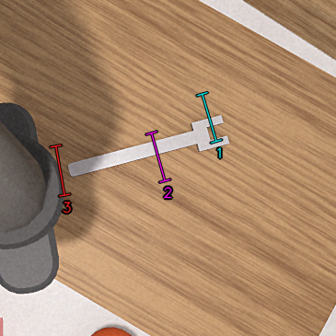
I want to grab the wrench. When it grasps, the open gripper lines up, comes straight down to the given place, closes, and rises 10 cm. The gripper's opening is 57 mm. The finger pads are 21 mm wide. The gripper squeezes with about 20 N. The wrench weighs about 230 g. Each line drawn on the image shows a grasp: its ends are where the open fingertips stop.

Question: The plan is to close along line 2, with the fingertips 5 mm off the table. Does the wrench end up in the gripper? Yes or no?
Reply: Yes
